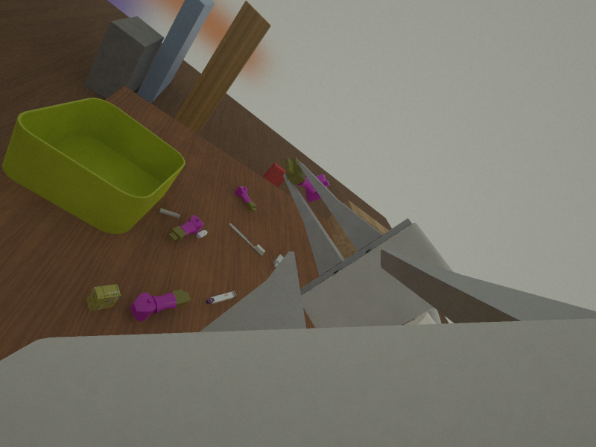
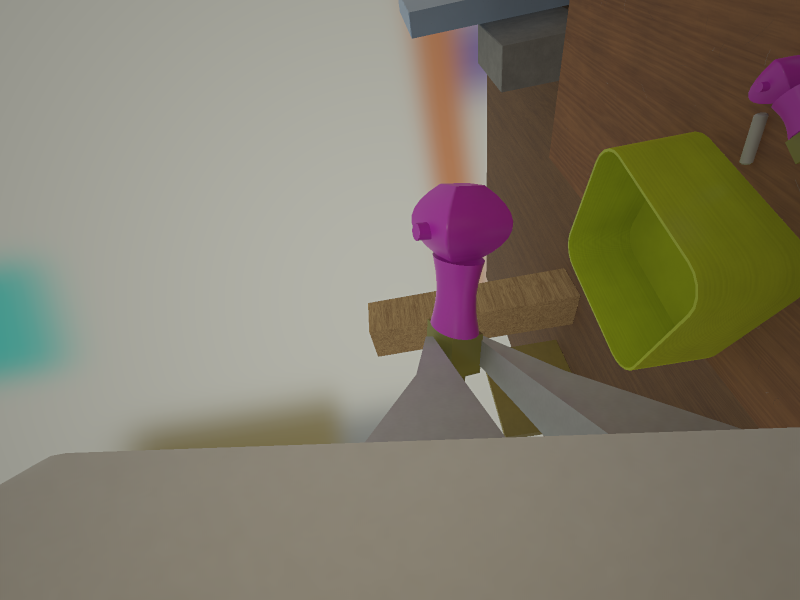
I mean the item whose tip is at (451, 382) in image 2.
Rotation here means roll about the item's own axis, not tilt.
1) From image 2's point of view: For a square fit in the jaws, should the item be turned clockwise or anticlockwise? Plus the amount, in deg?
20° clockwise

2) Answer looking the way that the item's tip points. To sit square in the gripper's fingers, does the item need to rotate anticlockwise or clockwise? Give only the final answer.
Clockwise

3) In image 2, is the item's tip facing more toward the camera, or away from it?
Away

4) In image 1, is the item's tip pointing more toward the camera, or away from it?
Toward

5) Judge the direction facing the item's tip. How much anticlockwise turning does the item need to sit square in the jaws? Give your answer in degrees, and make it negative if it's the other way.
20
